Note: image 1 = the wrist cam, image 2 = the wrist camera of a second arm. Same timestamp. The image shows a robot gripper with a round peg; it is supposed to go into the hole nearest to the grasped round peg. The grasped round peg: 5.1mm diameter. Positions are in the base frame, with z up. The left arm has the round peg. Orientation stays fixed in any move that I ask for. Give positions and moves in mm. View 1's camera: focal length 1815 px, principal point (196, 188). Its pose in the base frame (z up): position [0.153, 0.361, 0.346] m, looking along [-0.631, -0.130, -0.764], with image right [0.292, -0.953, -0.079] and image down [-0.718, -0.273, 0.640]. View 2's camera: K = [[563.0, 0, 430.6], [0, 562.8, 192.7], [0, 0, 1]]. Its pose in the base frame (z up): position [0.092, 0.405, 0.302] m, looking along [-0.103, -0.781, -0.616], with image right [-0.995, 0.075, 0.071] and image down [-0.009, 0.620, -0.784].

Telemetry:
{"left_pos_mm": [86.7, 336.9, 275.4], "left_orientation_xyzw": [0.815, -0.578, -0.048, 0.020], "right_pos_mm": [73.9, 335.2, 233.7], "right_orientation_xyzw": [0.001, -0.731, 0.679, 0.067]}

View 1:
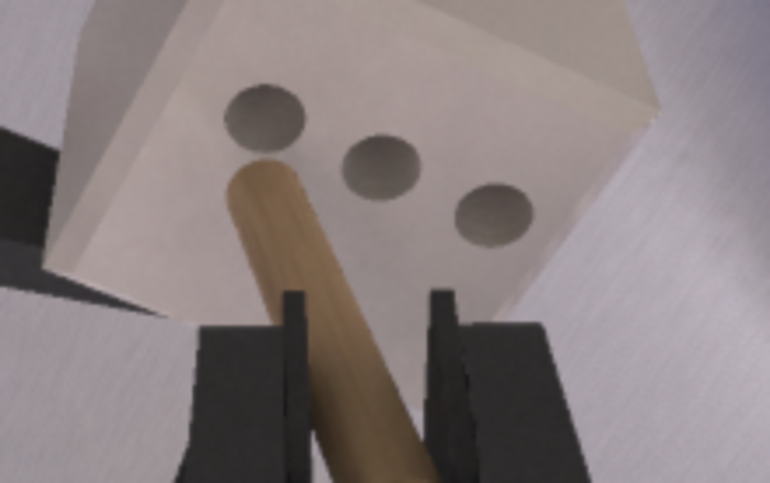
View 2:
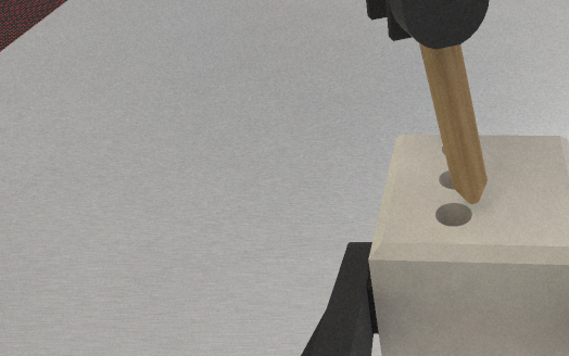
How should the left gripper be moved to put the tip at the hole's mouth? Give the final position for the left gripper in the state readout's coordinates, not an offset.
[89.5, 337.2, 273.0]
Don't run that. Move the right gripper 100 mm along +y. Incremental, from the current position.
[0.0, 100.0, 0.0]
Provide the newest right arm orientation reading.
[0.001, -0.731, 0.679, 0.067]
